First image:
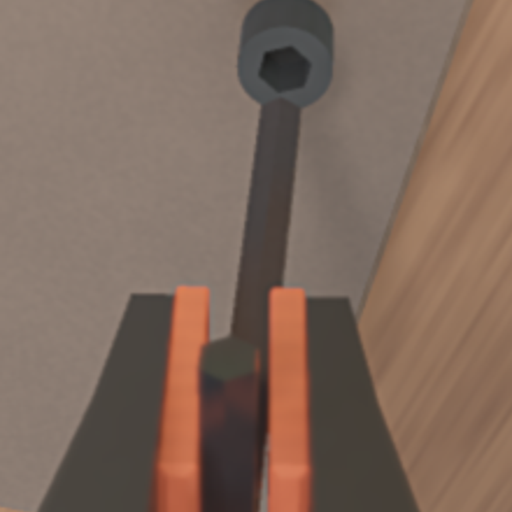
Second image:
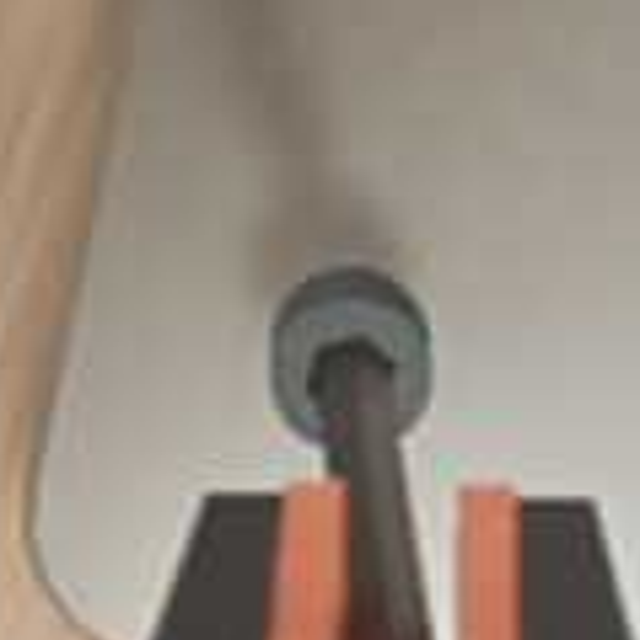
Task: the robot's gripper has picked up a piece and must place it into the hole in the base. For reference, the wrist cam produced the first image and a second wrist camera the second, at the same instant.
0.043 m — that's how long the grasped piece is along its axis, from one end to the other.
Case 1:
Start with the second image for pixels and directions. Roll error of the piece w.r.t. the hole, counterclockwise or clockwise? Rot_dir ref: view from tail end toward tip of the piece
counterclockwise
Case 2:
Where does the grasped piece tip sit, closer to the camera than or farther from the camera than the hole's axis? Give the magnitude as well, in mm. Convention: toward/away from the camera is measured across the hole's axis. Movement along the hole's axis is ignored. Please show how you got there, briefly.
The second image: tip at [353, 393], hole at [351, 377]
The first image: tip at [281, 114], hole at [284, 69]
Let g be the gap along the axis, d the offset away from the second image's camera, and s the offset to the right in the second image
s ≈ 0.1 mm
In the second image it looks 0.6 mm out along the axis: 0.31 g + 0.95 d = 0.6
In the first image it looks 3.2 mm out along the axis: 0.51 g - 0.86 d + 0.05 s = 3.2
Solving: g = 4.7 mm, d = -0.9 mm
Answer: closer, 0.9 mm
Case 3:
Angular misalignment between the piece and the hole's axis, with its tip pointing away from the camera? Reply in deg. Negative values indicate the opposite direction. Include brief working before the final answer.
If it were straight, the piece would be seen about 18° from end-on
It's seen about 15° from end-on
Its tail end leans 18 - 15 = 3° closer to the camera, so its tip points farther from the camera
Answer: 3
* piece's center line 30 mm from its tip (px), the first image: [245, 408]
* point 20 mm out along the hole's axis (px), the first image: [273, 229]
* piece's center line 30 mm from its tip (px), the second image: [386, 630]
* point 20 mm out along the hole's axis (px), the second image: [353, 543]
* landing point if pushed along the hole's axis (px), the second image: [353, 358]
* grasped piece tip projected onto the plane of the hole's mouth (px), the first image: [283, 79]
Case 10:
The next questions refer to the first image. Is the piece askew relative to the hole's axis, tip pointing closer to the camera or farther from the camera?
closer
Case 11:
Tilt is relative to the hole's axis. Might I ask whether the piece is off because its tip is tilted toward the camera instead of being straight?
Yes
